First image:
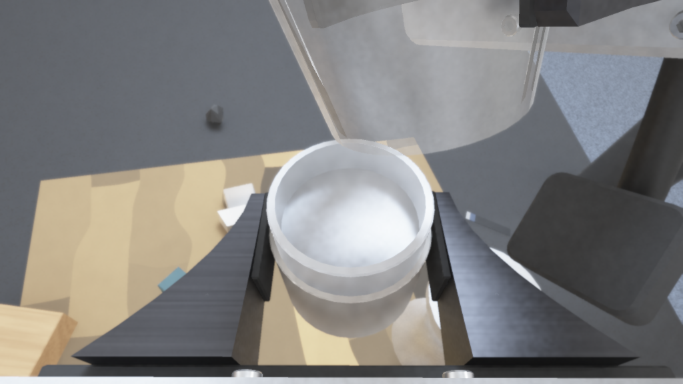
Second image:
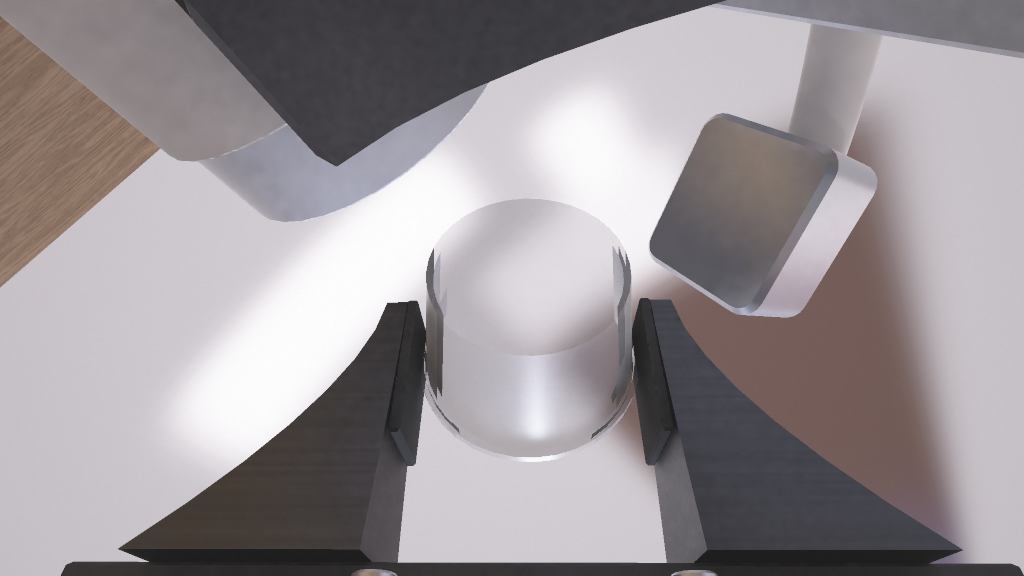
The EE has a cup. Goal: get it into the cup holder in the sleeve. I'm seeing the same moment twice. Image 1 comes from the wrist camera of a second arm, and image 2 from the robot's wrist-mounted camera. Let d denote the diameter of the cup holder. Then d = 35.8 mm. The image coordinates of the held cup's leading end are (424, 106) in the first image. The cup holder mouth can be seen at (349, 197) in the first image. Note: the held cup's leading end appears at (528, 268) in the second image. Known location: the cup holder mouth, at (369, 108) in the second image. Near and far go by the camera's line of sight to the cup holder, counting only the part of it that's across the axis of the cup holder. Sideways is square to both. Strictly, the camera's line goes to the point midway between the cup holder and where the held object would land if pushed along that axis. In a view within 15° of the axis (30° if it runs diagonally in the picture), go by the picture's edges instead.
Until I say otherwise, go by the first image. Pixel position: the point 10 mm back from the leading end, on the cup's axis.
(416, 44)
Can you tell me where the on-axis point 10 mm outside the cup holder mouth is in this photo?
(349, 170)
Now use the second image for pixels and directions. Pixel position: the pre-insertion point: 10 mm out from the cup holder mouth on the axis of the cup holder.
(412, 162)
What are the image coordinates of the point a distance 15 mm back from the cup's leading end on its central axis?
(528, 322)
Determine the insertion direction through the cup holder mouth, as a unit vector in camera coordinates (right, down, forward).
[-0.44, -0.56, -0.71]
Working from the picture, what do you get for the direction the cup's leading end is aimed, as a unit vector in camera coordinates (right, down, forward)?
[-0.03, -0.62, -0.78]
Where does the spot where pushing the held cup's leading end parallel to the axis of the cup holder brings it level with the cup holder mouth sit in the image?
(422, 119)
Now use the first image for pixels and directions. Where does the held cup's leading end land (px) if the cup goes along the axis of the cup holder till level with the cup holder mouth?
(403, 207)
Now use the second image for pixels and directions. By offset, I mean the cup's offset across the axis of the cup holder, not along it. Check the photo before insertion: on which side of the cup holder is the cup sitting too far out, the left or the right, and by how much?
The right, 4.4 mm
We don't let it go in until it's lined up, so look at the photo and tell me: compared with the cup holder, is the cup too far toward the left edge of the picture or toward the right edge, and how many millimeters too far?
Toward the right edge, 4.4 mm
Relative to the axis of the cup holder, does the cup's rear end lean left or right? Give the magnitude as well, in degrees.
22 deg left
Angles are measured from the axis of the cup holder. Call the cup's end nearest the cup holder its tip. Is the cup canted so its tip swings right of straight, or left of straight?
Right
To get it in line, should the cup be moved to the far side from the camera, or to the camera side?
To the far side from the camera, 11.9 mm.
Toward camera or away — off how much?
11.9 mm toward the camera.
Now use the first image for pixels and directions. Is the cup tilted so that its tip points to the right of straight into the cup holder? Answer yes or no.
yes
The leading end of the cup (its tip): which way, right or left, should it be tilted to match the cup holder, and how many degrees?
Left, 16°
